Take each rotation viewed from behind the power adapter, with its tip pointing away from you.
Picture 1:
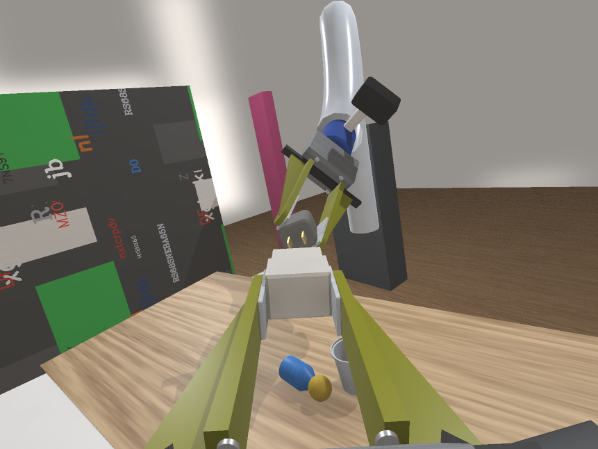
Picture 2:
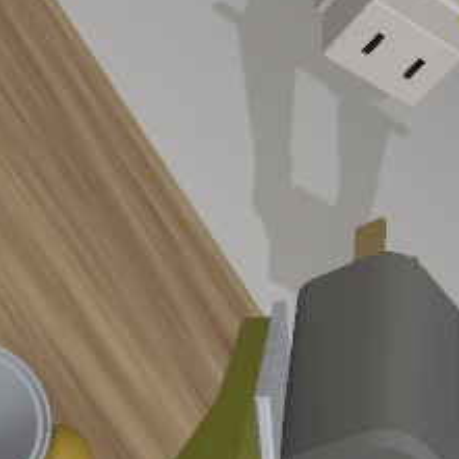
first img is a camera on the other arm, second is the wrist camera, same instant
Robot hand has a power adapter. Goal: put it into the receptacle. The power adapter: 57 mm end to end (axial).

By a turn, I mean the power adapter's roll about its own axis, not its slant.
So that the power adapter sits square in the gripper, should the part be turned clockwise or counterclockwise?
clockwise

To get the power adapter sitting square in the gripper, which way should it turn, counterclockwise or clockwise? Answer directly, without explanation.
clockwise
